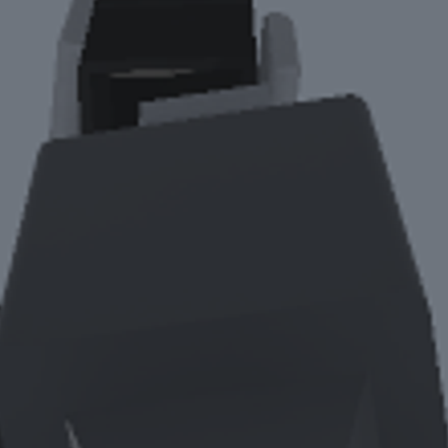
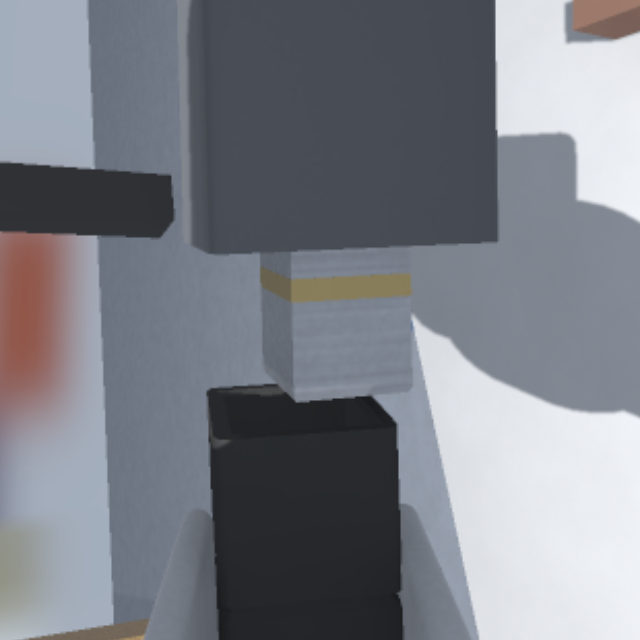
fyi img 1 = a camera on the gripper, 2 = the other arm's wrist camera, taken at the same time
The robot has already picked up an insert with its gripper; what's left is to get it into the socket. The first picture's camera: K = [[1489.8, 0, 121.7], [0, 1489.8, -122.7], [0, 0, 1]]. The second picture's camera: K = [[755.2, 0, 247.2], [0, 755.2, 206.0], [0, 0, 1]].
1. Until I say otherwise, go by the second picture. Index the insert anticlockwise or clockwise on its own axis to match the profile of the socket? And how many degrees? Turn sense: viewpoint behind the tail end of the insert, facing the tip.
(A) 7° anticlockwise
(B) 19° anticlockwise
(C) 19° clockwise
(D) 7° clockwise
D

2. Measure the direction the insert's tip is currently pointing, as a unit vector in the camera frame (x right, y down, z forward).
[0.02, 1.00, 0.03]

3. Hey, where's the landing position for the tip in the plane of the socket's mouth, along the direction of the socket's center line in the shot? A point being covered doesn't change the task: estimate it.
(334, 402)

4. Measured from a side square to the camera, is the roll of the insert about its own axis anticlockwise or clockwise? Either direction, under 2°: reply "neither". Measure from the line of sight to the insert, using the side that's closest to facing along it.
Anticlockwise

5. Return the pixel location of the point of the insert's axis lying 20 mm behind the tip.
(329, 183)

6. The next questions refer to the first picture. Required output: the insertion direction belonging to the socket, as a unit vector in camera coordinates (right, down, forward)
[0.06, -0.24, 0.97]

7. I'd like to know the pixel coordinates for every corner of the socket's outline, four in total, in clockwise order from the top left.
(95, 78), (239, 74), (243, 207), (103, 209)

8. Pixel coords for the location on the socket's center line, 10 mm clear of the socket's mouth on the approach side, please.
(166, 190)

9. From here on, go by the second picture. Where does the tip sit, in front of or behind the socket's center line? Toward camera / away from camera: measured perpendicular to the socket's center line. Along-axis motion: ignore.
Behind

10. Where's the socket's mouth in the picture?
(293, 405)

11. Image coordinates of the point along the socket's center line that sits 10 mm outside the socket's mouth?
(289, 306)

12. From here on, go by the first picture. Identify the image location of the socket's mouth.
(170, 143)

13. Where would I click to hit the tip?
(214, 149)

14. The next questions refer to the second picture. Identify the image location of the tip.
(333, 382)

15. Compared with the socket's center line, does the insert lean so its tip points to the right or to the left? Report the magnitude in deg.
Left, 1°

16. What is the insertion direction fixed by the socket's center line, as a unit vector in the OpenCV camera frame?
[0.04, 1.00, 0.04]

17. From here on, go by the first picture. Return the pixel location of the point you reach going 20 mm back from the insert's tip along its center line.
(218, 253)

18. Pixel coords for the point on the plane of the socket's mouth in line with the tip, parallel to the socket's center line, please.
(214, 140)

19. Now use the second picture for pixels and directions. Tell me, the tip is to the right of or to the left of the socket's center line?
Right

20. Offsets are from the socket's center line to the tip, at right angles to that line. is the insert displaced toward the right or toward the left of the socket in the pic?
toward the right

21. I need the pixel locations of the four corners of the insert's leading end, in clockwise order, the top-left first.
(266, 373), (365, 365), (408, 392), (296, 402)

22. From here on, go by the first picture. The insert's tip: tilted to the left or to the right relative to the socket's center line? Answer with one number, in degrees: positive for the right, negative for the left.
-1
